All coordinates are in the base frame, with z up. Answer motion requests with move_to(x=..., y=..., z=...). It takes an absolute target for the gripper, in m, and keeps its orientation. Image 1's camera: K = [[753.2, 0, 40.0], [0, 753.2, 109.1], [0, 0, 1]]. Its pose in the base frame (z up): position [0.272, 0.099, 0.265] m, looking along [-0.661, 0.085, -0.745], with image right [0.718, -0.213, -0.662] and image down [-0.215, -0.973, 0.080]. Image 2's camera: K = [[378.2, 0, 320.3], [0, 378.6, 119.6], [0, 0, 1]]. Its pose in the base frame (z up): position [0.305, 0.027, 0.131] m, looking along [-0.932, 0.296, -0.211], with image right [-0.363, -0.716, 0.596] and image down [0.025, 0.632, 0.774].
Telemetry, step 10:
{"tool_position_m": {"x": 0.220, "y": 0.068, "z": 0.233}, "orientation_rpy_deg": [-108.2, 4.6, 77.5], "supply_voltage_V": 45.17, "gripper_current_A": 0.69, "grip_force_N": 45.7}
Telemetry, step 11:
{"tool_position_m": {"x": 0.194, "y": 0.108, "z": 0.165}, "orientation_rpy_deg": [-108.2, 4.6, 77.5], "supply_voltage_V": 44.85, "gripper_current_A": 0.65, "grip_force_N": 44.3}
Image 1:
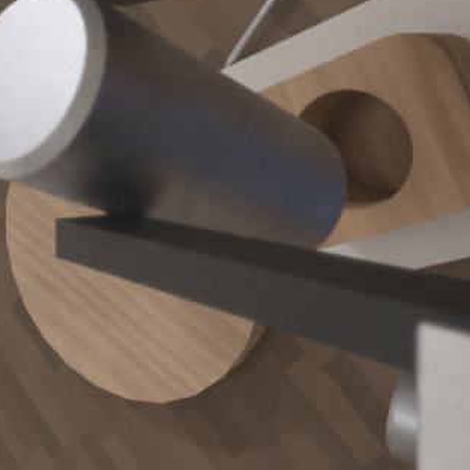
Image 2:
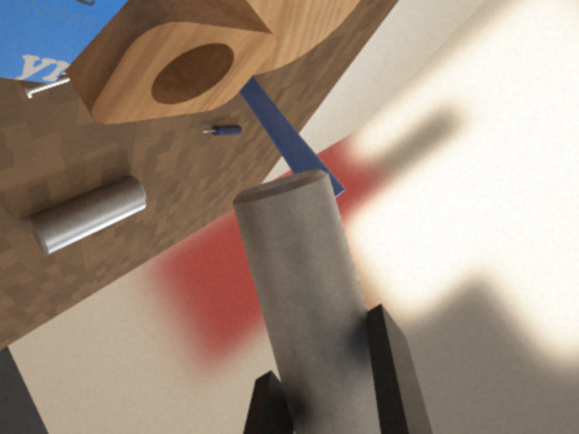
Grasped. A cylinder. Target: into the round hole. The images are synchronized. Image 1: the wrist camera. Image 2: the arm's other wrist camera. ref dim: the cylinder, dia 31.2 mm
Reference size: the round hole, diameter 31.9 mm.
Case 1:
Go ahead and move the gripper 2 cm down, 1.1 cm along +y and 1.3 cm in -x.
move_to(x=0.181, y=0.119, z=0.145)
